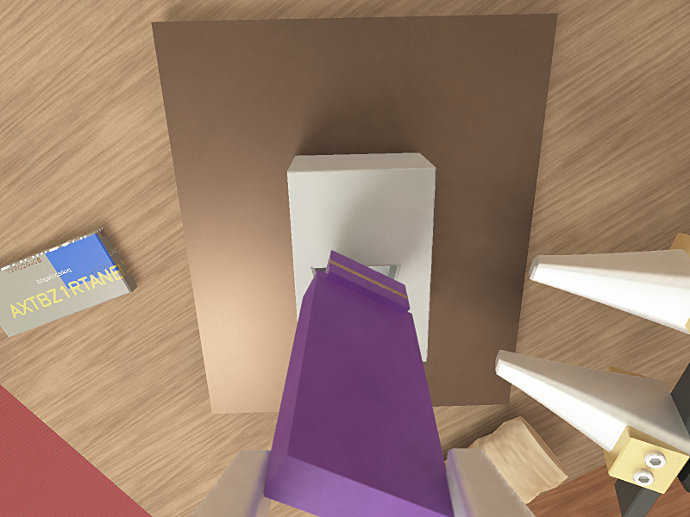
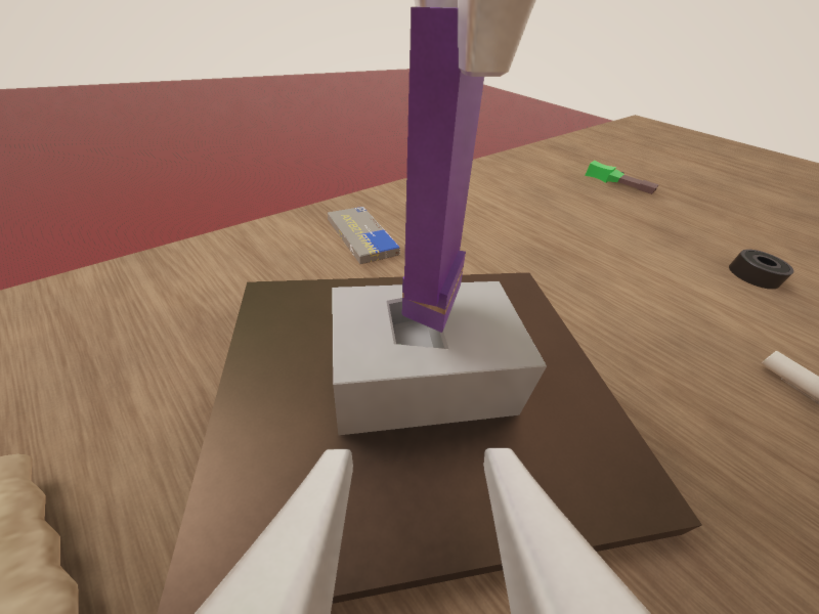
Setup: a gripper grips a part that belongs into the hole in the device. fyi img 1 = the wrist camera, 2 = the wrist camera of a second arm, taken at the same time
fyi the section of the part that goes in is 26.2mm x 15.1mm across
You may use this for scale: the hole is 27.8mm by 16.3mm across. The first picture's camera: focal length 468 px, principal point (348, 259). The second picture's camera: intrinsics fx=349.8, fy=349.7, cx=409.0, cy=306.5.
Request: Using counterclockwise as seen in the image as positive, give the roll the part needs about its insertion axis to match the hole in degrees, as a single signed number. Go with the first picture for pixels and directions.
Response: 29
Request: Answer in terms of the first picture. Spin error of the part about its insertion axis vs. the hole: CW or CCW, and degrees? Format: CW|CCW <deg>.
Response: CW 29
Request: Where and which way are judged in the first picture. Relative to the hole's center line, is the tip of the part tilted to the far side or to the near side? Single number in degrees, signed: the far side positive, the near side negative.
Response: -3
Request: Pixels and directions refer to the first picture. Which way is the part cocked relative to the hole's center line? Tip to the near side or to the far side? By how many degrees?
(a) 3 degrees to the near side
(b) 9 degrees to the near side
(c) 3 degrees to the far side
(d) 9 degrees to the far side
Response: a
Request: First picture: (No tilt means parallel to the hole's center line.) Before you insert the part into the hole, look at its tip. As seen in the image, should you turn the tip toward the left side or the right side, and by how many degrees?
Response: The left side, 2 degrees
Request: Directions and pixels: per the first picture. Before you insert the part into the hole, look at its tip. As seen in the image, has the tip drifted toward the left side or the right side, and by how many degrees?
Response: The right side, 2 degrees
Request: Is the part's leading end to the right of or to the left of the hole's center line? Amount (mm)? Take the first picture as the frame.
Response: Right, 1 mm
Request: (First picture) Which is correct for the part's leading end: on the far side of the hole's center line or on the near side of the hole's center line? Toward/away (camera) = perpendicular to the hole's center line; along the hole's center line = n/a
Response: Near side
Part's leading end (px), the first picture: (357, 285)
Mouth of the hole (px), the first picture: (356, 290)
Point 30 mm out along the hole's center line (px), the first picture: (360, 335)
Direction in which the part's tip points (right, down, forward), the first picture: [0.01, -0.41, 0.91]
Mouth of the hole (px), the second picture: (414, 319)
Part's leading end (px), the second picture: (431, 304)
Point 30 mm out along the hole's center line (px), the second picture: (424, 250)
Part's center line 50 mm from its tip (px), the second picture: (444, 158)
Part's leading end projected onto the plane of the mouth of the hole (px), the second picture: (428, 319)
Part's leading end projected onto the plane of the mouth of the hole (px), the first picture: (356, 276)
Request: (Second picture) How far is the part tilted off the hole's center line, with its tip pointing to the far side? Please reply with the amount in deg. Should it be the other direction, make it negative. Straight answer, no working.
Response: -1
